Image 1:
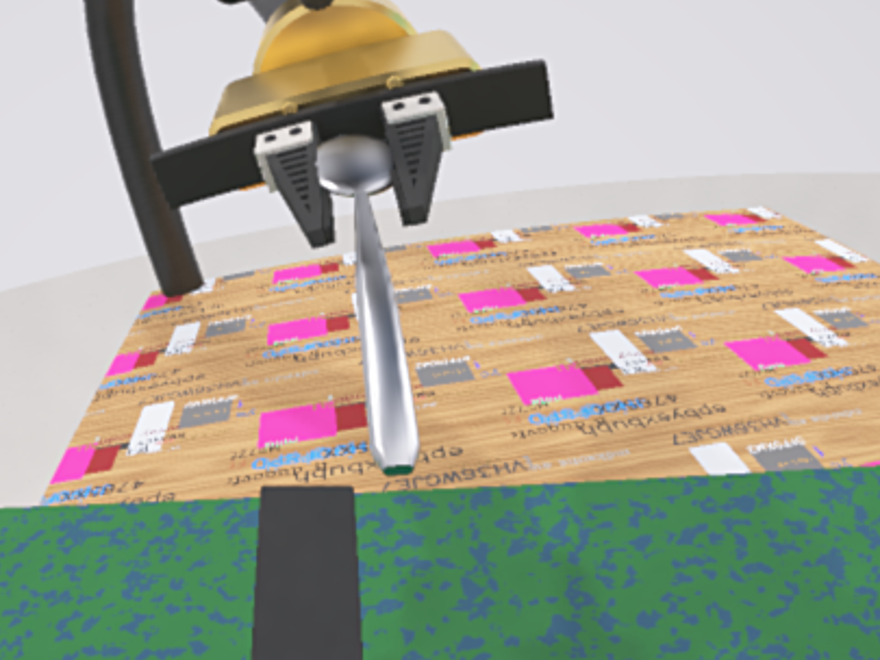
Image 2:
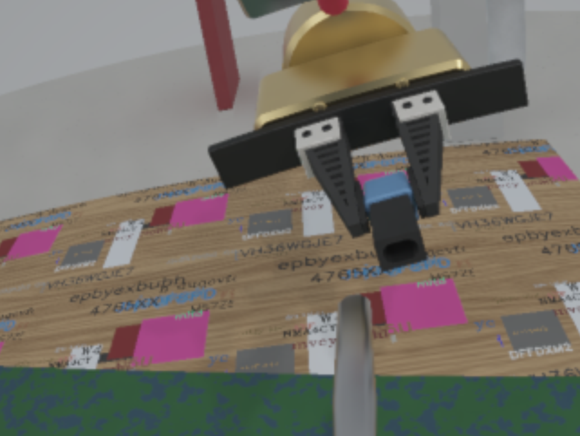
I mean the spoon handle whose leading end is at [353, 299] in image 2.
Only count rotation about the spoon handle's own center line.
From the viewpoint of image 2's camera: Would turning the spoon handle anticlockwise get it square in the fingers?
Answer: No

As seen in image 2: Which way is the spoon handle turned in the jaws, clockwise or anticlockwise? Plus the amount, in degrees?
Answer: Anticlockwise, 11°

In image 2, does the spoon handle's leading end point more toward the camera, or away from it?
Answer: Away
